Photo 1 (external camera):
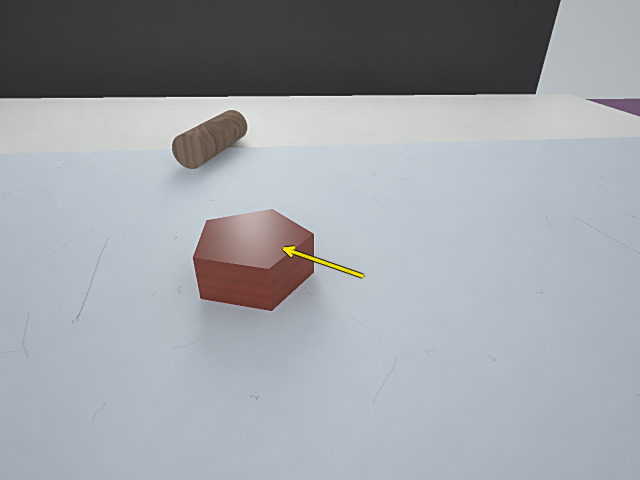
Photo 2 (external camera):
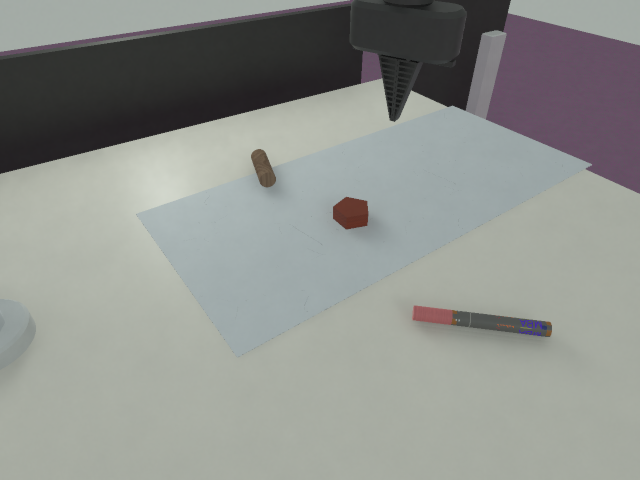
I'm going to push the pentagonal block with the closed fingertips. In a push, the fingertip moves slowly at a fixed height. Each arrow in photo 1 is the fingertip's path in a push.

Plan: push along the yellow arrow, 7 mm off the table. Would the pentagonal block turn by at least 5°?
Yes.
